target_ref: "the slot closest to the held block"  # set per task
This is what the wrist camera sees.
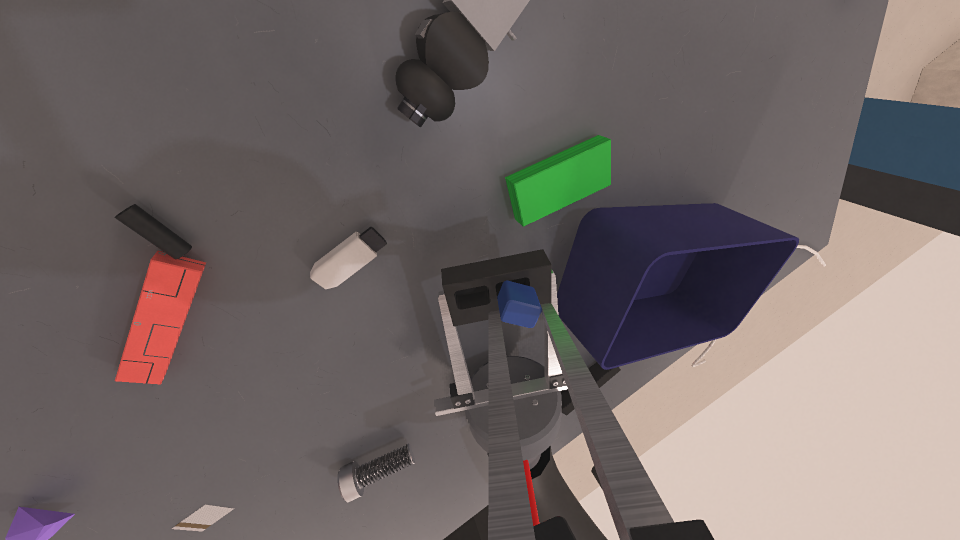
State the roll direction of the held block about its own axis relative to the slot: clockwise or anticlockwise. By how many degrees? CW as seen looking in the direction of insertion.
26° clockwise

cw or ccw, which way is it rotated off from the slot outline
cw

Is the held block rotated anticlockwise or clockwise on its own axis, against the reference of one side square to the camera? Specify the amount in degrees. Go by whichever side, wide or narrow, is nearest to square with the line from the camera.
33° clockwise

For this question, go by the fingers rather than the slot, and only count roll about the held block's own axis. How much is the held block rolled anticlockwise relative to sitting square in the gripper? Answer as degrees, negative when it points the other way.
-26

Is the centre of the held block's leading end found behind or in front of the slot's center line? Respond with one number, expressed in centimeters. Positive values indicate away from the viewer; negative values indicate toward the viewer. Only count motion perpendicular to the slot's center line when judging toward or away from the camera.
+0.06

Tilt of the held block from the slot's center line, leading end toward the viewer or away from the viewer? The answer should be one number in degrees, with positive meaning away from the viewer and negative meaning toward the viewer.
+11

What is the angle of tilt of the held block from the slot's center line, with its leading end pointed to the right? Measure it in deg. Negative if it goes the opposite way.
+3

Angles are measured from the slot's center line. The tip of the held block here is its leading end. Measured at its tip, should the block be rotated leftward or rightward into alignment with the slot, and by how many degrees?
Leftward, 3°
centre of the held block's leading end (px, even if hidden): (515, 293)
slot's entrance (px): (513, 289)
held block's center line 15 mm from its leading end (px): (519, 308)
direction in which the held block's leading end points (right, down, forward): [-0.04, -0.46, 0.89]
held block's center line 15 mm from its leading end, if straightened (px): (522, 311)
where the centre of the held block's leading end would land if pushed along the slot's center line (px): (514, 290)
